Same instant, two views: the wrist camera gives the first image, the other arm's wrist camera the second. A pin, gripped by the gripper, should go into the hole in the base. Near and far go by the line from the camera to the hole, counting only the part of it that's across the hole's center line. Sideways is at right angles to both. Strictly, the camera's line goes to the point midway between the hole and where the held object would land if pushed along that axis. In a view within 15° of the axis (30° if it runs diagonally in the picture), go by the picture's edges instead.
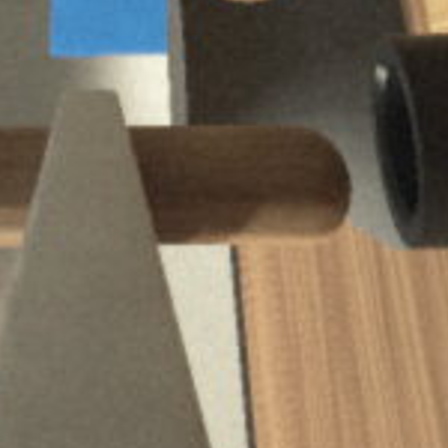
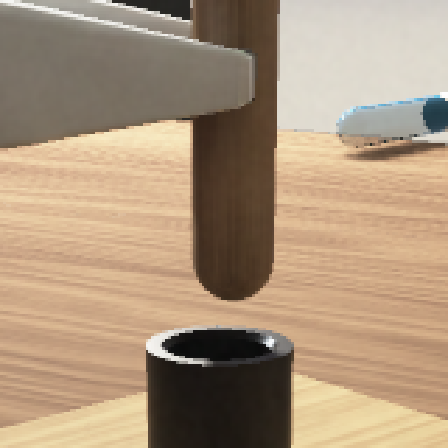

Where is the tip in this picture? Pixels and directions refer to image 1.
(349, 183)

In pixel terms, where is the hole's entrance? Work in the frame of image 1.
(394, 136)

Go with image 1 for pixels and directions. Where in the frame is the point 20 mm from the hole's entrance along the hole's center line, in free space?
(179, 138)

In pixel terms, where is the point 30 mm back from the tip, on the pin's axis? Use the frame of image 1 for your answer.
(34, 184)

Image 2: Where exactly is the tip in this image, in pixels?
(232, 299)

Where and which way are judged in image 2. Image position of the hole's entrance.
(219, 344)

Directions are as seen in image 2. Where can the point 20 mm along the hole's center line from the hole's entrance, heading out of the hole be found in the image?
(218, 159)

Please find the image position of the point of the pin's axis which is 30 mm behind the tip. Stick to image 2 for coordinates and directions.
(235, 18)

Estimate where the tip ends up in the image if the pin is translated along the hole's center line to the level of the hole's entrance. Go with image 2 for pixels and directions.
(232, 329)

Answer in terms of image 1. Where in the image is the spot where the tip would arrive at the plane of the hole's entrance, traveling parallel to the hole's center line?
(386, 182)

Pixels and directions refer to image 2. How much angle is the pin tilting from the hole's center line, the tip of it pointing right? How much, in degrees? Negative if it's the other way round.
-0.6

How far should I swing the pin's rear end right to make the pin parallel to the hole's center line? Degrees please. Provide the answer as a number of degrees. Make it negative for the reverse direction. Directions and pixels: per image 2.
-0.6

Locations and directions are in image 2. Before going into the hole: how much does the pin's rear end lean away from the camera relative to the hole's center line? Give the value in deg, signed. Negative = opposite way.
0.3

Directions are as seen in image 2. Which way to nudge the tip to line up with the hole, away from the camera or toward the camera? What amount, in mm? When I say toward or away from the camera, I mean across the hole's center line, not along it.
toward, 6.6 mm

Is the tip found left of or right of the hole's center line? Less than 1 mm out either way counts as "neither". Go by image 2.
right

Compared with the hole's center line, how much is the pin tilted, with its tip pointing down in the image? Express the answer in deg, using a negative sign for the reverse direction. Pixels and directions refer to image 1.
0.2

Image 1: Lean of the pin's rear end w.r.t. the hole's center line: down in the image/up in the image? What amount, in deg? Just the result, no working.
up, 0.2 deg
